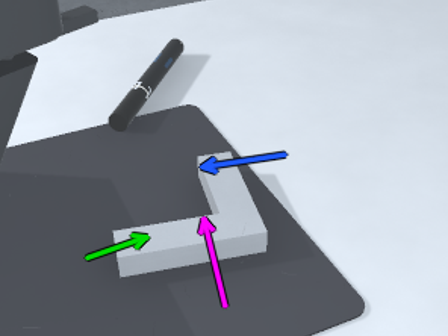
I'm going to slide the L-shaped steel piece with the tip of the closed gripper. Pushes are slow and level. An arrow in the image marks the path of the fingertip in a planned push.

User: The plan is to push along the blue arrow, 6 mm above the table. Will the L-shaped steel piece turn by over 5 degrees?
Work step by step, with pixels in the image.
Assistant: The push goes from (284, 154) to (202, 167).
In the image, it goes mostly left.
The center of mass is at (205, 218).
The push's line passes above the center of mass.
Pushing left, above the center of mass, turns it counterclockwise.
Answer: Yes
